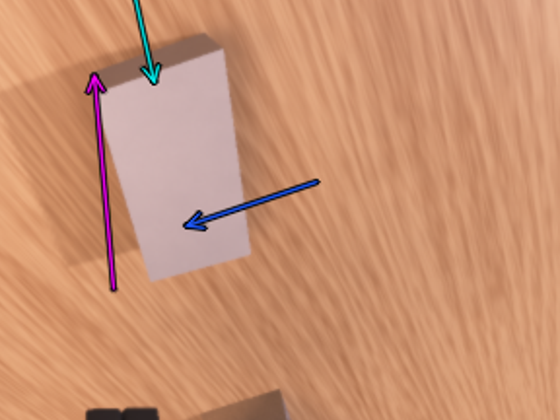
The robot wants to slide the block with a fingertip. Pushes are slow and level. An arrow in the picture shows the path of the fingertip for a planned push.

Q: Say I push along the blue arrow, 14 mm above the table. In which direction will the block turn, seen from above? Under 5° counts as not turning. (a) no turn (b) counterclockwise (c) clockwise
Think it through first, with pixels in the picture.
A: The push goes from (316, 181) to (187, 225).
In the picture, it goes mostly left.
The center of mass is at (175, 168). Projected to the push's height, it's at (176, 172).
The push's line passes below the center of mass.
Pushing left, below the center of mass, turns it clockwise.
Answer: c
